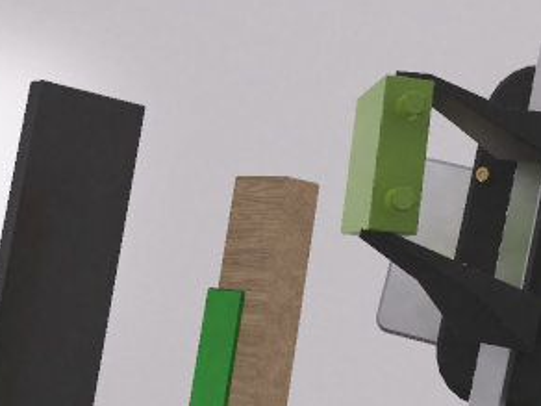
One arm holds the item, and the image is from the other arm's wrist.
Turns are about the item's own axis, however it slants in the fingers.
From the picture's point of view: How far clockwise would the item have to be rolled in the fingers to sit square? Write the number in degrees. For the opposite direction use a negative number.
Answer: 6

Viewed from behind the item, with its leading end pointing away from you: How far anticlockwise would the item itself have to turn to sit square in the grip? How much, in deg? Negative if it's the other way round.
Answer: 6

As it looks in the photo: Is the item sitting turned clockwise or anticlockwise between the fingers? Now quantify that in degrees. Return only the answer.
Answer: Anticlockwise, 6 degrees

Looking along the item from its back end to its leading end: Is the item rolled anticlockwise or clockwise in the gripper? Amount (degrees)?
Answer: Clockwise, 6 degrees
